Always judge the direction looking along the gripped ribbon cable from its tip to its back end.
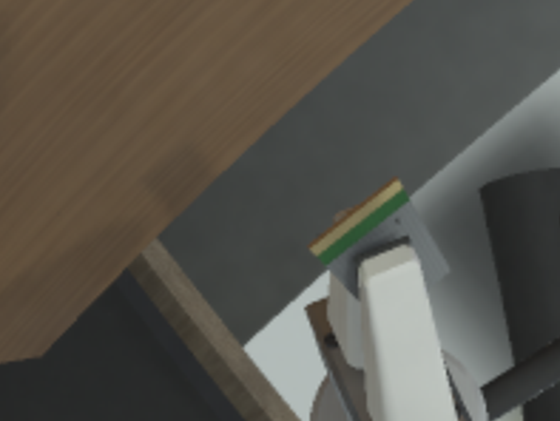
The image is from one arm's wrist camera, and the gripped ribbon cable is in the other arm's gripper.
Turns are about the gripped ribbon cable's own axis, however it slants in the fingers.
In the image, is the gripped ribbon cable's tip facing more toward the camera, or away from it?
toward
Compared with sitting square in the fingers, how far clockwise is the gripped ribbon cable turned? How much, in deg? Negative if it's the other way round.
-12.8
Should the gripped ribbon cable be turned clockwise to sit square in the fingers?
yes
